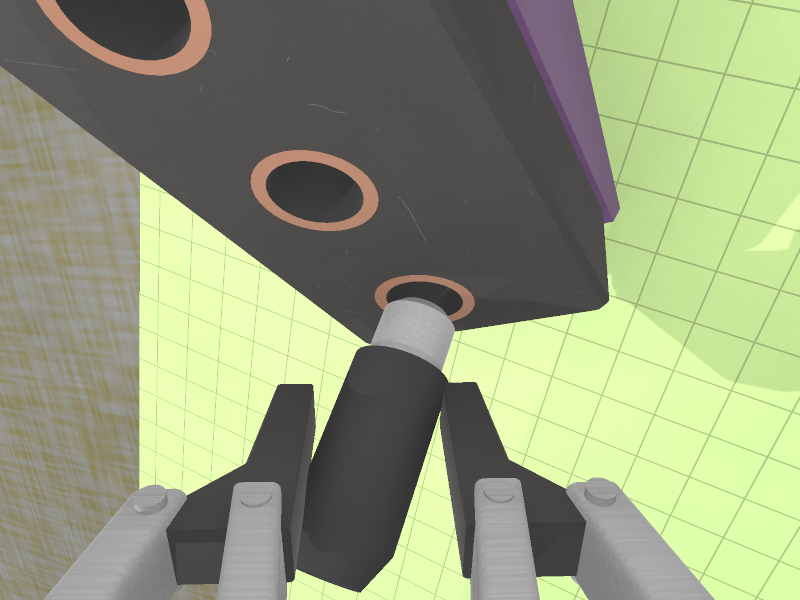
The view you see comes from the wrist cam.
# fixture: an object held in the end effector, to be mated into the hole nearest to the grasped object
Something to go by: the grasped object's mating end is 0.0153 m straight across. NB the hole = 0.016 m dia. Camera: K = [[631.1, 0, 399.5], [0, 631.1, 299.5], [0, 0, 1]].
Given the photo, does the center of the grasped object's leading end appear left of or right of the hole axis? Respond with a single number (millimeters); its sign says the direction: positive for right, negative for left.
-0.1
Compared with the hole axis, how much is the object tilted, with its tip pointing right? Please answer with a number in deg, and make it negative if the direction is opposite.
+13
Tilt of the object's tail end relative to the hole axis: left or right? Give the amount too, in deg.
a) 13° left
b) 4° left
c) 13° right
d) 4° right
a
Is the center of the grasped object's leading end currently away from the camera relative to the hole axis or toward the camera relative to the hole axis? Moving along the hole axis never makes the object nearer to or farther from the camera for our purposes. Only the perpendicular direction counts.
away
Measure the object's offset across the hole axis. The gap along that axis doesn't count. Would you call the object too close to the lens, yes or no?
No
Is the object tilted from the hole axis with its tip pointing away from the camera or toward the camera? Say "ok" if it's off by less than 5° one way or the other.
ok
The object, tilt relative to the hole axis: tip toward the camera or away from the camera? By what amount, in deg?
0°
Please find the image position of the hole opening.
(424, 300)
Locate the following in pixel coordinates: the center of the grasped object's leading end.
(422, 311)
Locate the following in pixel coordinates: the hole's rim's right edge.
(462, 304)
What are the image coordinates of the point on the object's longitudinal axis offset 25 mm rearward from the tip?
(383, 420)
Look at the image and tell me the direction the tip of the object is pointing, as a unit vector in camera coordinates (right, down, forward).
[0.32, -0.83, 0.46]
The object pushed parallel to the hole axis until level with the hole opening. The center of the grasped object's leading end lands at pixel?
(423, 305)
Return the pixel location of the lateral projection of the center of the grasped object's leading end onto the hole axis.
(423, 306)
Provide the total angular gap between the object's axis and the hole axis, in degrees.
13°
